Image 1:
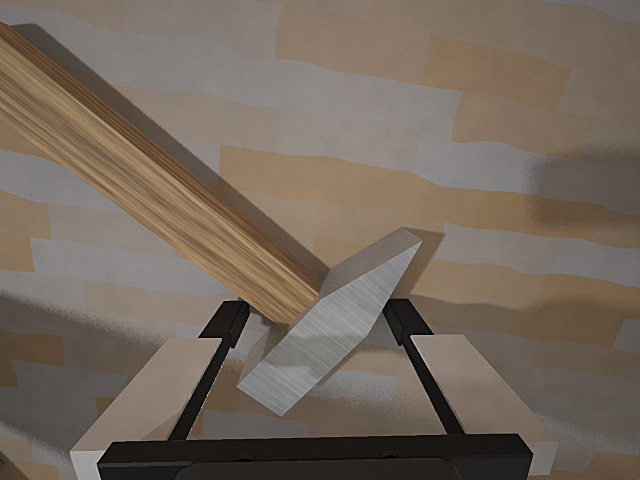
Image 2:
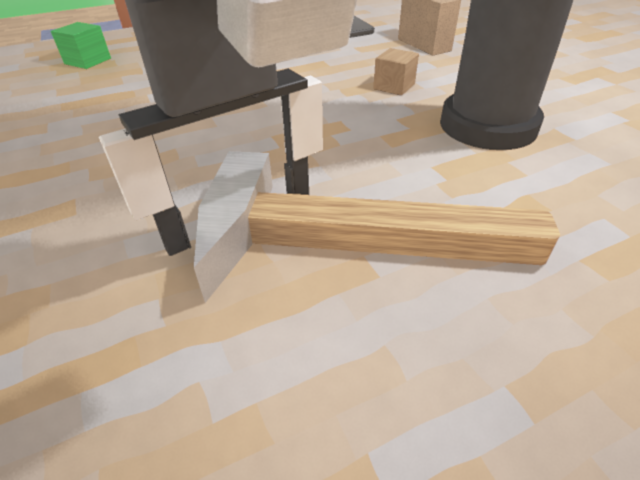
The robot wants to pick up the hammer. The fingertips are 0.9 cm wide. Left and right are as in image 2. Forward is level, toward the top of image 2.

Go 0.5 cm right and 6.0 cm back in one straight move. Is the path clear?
No.
